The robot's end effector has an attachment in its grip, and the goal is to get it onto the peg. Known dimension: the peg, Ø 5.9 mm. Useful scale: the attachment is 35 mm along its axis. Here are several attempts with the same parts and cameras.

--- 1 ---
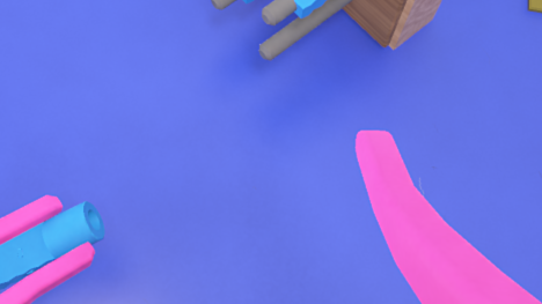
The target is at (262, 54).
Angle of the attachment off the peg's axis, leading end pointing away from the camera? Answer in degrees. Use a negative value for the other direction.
-24
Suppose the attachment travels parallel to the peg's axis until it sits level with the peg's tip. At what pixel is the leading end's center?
(284, 76)

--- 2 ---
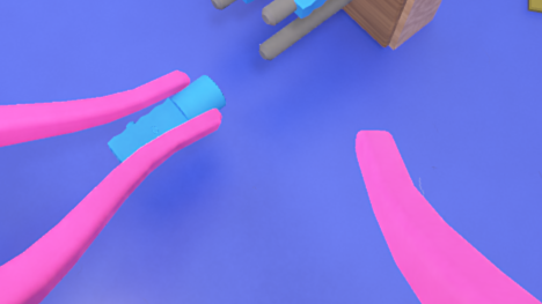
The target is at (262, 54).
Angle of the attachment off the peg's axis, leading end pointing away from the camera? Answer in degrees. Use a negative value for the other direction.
0
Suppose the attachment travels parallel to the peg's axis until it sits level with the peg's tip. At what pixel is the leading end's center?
(262, 54)

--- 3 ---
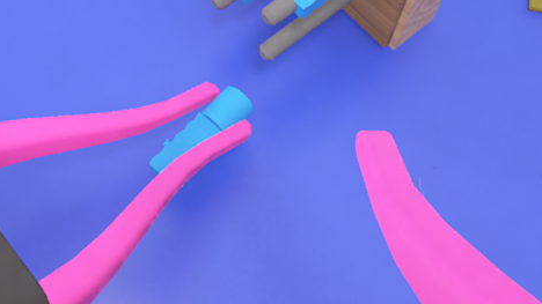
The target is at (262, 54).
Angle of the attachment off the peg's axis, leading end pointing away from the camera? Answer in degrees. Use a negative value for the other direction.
+3
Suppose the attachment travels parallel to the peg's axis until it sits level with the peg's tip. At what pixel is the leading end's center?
(268, 78)

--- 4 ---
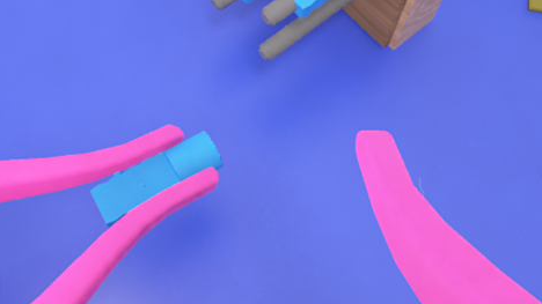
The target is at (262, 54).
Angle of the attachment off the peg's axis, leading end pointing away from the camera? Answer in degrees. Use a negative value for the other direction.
-2
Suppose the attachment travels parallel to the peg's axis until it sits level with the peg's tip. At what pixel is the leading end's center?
(298, 83)

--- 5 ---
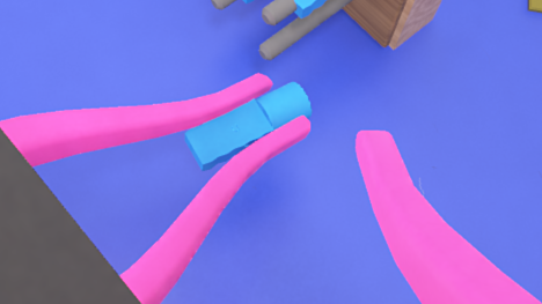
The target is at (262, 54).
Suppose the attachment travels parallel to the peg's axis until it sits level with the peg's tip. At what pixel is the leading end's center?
(309, 92)

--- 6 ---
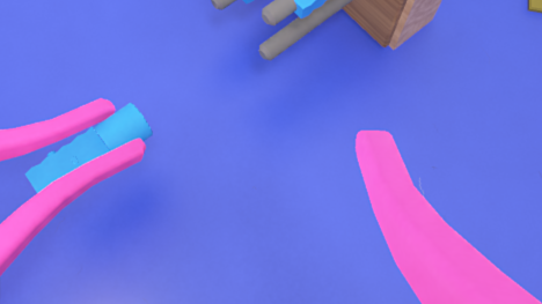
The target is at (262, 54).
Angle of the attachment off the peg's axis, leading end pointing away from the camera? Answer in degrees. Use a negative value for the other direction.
-2
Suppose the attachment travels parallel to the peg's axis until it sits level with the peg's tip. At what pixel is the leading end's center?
(253, 38)
